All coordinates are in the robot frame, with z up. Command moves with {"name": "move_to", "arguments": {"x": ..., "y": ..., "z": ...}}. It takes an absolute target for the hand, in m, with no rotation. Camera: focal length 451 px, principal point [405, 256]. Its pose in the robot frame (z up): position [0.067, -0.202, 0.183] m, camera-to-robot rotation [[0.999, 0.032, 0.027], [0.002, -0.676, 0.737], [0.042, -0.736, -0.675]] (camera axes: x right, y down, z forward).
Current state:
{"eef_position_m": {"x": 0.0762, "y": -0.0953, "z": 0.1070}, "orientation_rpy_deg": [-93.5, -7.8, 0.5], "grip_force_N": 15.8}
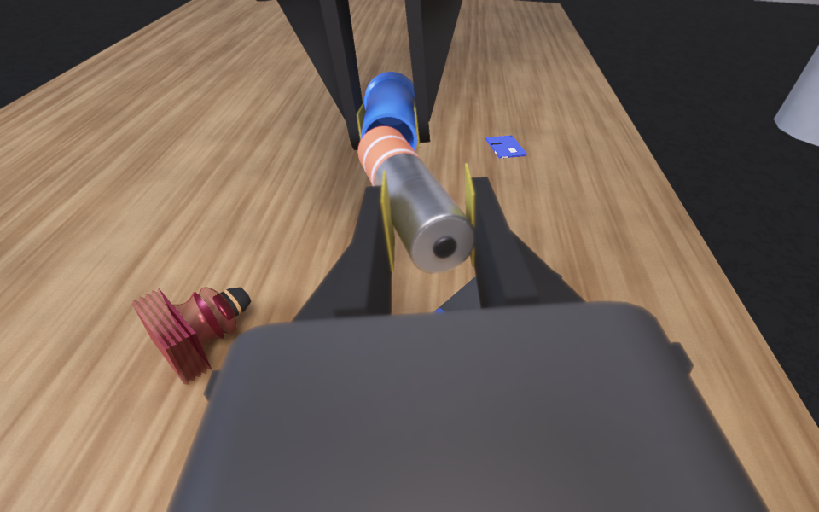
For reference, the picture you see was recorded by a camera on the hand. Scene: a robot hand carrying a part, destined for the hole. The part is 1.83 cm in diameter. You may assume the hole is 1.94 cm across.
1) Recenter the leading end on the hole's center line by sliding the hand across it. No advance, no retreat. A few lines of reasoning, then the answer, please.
Now at {"x": 0.0762, "y": -0.0953, "z": 0.1070}
Move by {"x": 0.0023, "y": -0.0001, "z": -0.0010}
x: 0.0762 + 0.0023 = 0.0785
y: -0.0953 - 0.0001 = -0.0954
z: 0.1070 - 0.0010 = 0.1060
=> {"name": "move_to", "arguments": {"x": 0.0785, "y": -0.0954, "z": 0.1060}}
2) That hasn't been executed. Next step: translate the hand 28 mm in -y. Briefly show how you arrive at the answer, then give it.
Now at {"x": 0.0762, "y": -0.0953, "z": 0.1070}
Move by {"x": 0.0000, "y": -0.0280, "z": 0.0000}
x: 0.0762 + 0.0000 = 0.0762
y: -0.0953 - 0.0280 = -0.1233
z: 0.1070 + 0.0000 = 0.1070
=> {"name": "move_to", "arguments": {"x": 0.0762, "y": -0.1233, "z": 0.1070}}
